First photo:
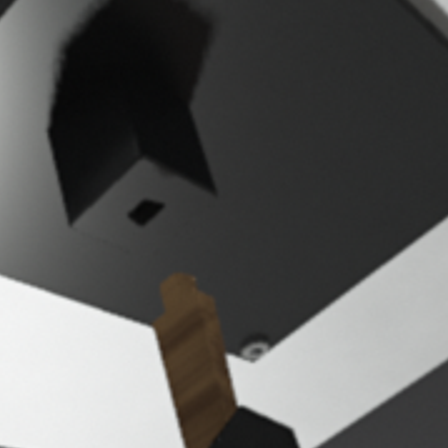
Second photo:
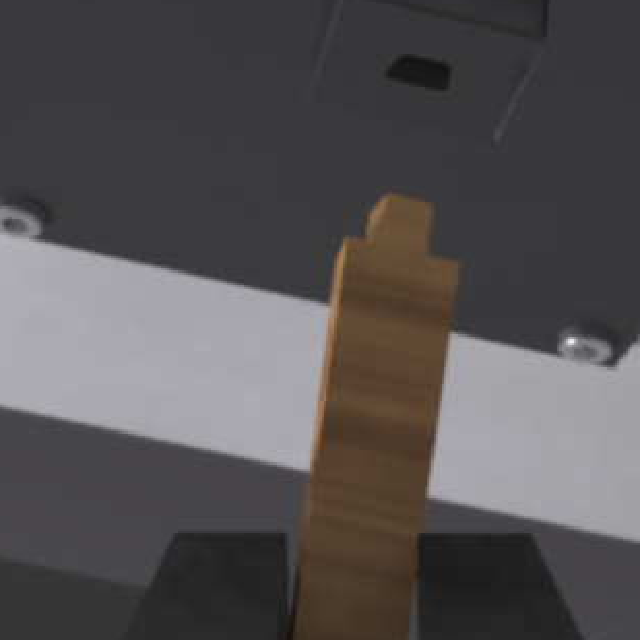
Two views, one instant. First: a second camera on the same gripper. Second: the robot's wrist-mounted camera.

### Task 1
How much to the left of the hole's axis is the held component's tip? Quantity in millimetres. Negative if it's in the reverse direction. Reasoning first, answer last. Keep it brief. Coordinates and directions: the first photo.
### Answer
Tip at (175, 282), hole at (145, 211)
Gap along the axis ≈ 11.5 mm
Pushed straight in, it lands at (156, 214)
Its miss has a component of 9.8 px to the right
Scale that way ≈ 7.54 px/mm
Offset = 9.8 / 7.54 = 1.3 mm
Answer: -1.3
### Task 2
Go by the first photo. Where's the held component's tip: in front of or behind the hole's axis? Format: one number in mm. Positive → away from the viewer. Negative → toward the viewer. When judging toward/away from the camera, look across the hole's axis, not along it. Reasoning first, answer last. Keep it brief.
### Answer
The first photo: tip at (175, 282), hole at (145, 211)
The second photo: tip at (405, 209), hole at (421, 72)
Let g be the gap along the axis, d the offset away from the first photo's camera, and s the offset to the right in the first photo
s ≈ 1.3 mm
In the first photo it looks 9.4 mm out along the axis: 0.76 g + 0.65 d = 9.4
In the second photo it looks 0.1 mm across the axis (right is positive): -0.77 d + 0.64 s = 0.1
Solving: g = 11.6 mm, d = 1.0 mm
Answer: 1.0
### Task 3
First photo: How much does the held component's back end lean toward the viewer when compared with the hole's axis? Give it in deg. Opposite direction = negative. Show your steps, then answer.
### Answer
Tip at (175, 282)
20 mm back along its center line: (206, 411)
If it were straight, that would be at (211, 411)
The difference has a component of 1.0 px toward the viewer
At about 3.97 px/mm, that's 1.0 / 3.97 = 0.3 mm
Its back end leans asin(0.3 / 20) = 1° that way, so its tip points away from the viewer
Answer: 1
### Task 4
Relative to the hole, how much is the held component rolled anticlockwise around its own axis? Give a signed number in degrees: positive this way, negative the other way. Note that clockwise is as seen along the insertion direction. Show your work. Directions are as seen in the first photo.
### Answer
Across its tip, its midline runs from (163, 291) to (186, 272)
Matched to the hole, that would run from (163, 291) to (186, 272)
So it's rolled about 0°
Answer: 0
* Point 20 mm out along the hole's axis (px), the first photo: (178, 332)
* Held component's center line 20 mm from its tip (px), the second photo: (372, 451)
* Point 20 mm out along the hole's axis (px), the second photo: (393, 295)
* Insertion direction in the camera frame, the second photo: [0.13, -0.82, 0.55]
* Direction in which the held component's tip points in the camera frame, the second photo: [0.14, -0.80, 0.58]
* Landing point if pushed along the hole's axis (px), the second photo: (420, 86)
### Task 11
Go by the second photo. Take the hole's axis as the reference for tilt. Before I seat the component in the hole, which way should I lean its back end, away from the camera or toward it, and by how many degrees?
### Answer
Away from the camera, by 2 degrees.
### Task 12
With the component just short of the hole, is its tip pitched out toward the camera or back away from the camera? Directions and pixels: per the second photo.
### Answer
Back away from the camera
